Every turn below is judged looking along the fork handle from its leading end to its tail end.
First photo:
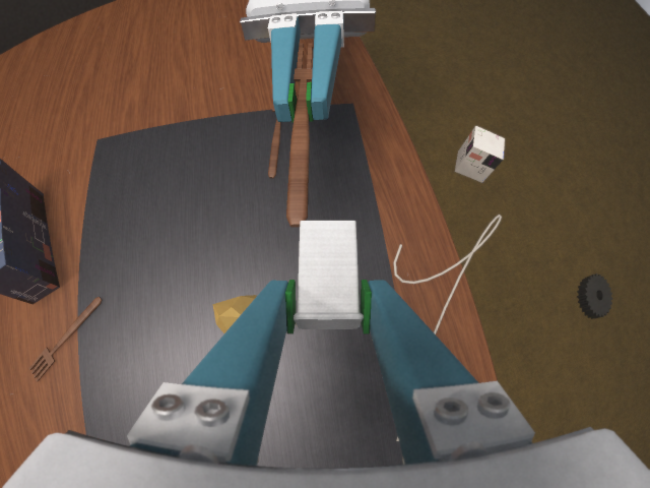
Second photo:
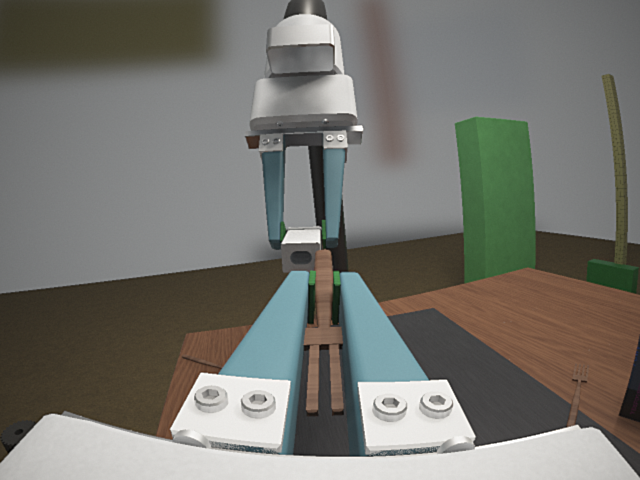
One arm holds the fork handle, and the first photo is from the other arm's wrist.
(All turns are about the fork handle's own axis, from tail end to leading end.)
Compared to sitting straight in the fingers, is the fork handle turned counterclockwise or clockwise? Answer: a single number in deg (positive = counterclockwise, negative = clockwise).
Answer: -4
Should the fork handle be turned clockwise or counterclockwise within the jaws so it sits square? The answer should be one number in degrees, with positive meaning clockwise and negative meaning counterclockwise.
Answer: -4
